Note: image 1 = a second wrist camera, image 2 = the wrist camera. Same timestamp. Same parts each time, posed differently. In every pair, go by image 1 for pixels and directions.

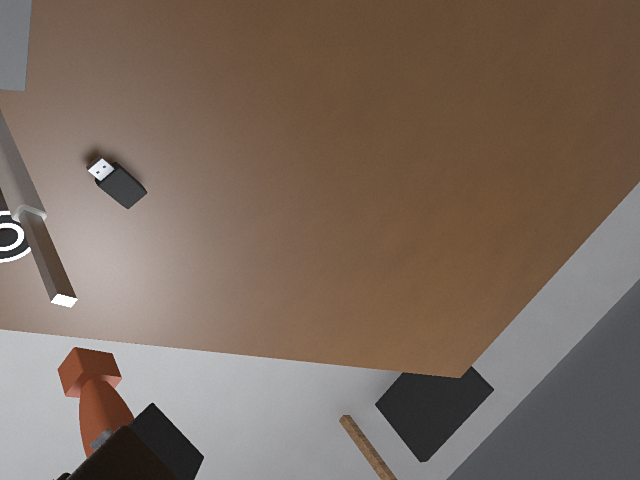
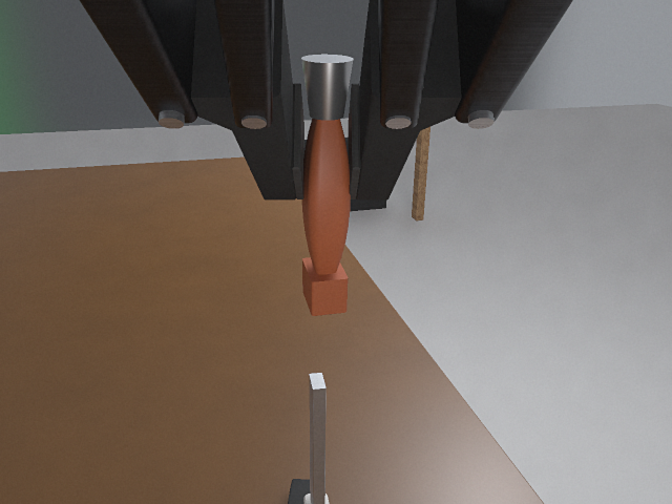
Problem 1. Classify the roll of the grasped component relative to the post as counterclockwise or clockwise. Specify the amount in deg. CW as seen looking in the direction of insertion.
Counterclockwise, 3°

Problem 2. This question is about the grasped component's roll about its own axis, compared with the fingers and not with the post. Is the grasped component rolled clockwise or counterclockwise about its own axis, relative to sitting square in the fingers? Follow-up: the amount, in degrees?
Counterclockwise, 13°

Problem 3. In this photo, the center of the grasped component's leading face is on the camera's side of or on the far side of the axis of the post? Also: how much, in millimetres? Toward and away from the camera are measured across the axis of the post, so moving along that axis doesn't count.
Far side, 2 mm

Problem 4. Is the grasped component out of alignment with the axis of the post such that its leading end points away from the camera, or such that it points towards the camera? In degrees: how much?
Away, 3°

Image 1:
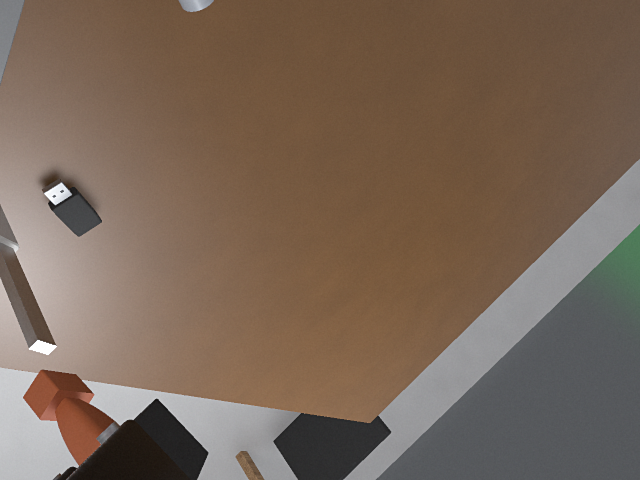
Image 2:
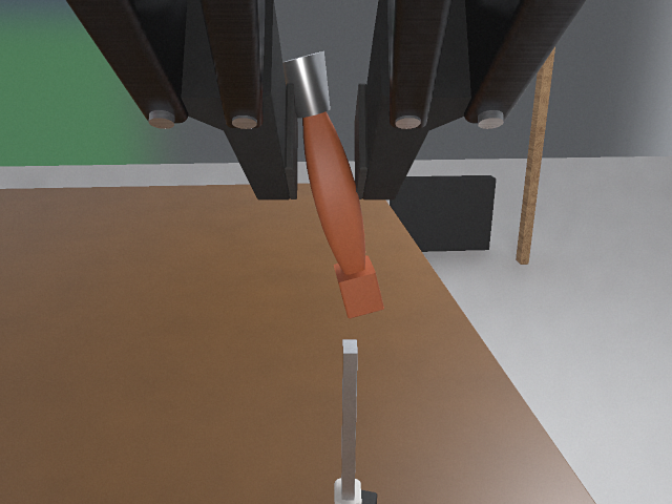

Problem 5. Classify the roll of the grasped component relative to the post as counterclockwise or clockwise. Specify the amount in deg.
Counterclockwise, 6°

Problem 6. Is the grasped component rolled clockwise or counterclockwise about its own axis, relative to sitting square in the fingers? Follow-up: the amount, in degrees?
Counterclockwise, 5°

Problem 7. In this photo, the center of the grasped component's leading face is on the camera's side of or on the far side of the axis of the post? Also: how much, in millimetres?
Far side, 3 mm

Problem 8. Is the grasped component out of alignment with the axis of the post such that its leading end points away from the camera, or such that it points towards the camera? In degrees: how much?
Away, 8°

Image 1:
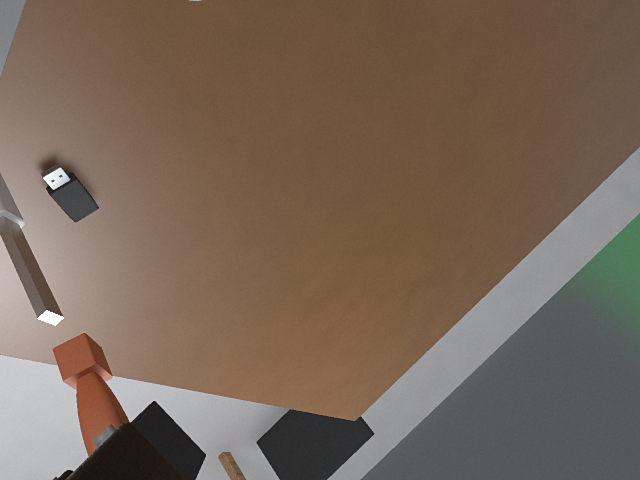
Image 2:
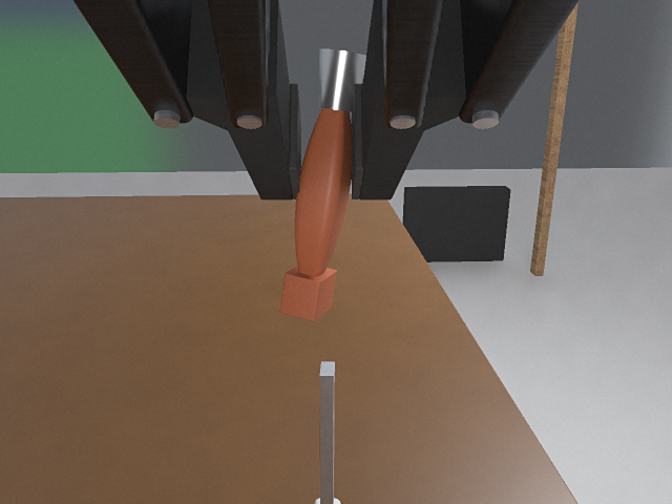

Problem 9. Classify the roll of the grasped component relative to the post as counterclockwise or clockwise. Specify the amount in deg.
Clockwise, 17°

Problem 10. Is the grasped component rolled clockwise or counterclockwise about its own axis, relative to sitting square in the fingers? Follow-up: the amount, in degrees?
Clockwise, 19°

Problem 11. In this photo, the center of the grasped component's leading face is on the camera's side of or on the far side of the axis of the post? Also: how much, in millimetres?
Camera's side, 6 mm

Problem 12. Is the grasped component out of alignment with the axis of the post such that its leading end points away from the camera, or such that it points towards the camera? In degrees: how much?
Towards, 8°

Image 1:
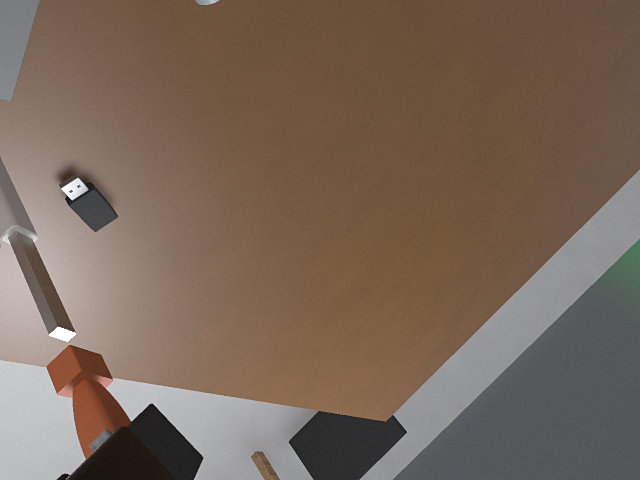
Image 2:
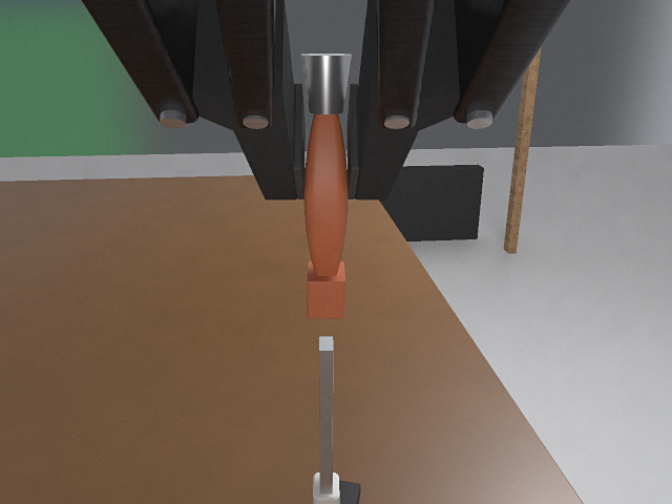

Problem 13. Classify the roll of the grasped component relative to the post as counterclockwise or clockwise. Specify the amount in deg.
0°

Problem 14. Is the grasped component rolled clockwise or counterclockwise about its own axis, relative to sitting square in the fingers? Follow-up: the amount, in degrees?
0°

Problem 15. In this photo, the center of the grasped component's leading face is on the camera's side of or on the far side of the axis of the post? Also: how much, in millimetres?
0 mm

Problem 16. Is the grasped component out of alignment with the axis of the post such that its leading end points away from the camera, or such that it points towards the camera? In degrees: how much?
0°

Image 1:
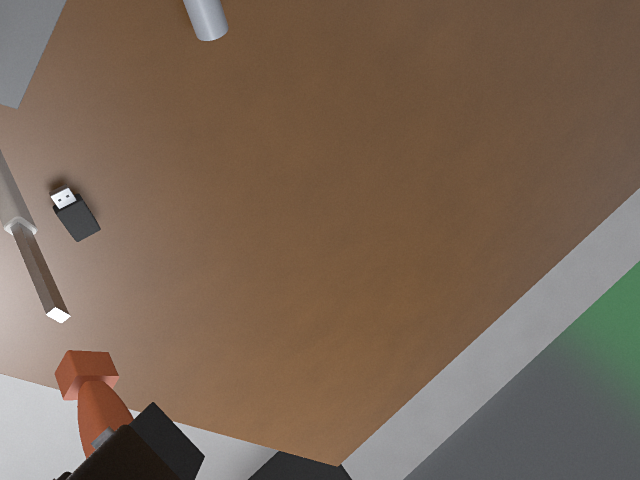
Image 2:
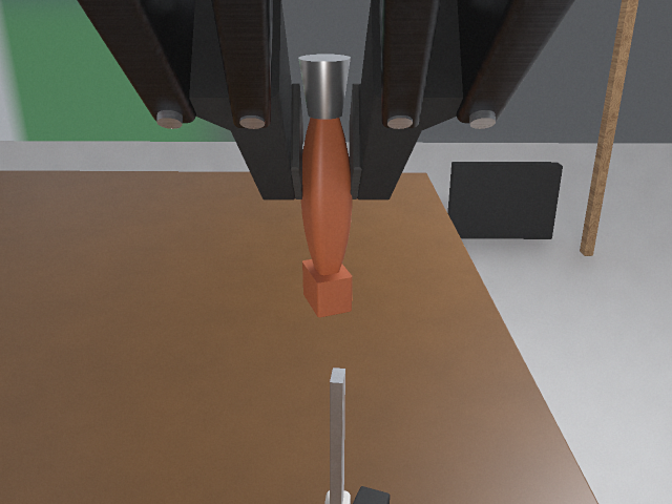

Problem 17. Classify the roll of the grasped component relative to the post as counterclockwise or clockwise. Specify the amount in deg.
Counterclockwise, 27°

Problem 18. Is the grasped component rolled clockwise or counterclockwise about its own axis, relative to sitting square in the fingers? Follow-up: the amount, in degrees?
Counterclockwise, 19°

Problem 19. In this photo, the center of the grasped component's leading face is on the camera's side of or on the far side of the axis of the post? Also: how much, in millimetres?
Camera's side, 5 mm

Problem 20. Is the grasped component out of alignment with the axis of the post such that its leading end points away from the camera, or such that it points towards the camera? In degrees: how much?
Away, 4°

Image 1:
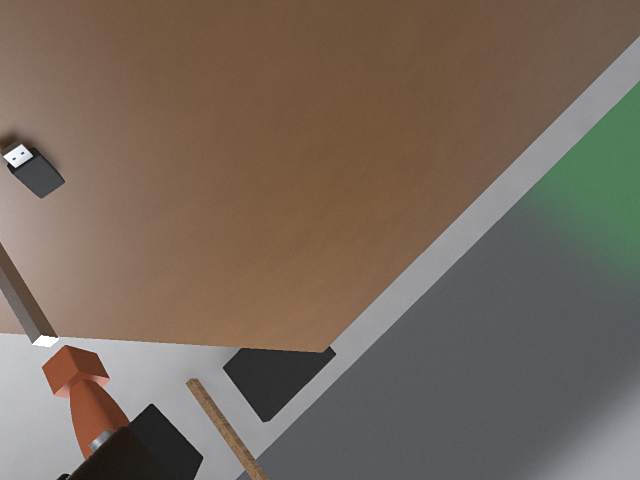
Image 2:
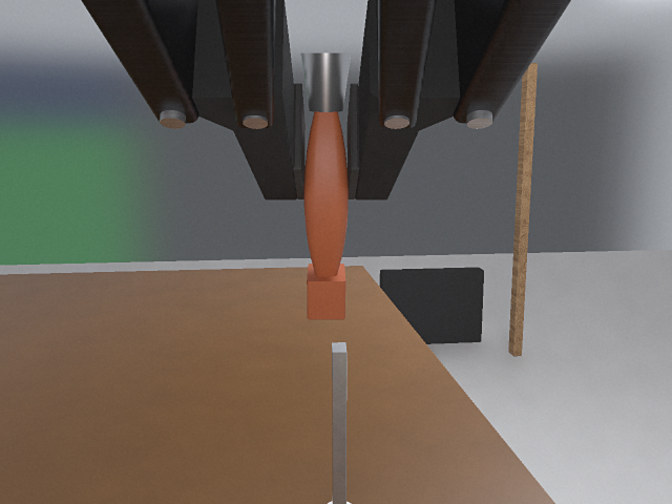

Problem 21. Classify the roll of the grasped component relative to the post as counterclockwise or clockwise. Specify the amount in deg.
0°

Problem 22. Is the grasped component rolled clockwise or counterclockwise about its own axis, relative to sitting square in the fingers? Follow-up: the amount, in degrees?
0°

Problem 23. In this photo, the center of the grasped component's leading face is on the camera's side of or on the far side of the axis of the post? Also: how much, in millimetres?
Camera's side, 2 mm

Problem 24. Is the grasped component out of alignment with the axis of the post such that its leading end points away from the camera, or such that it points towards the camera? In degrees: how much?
Away, 7°
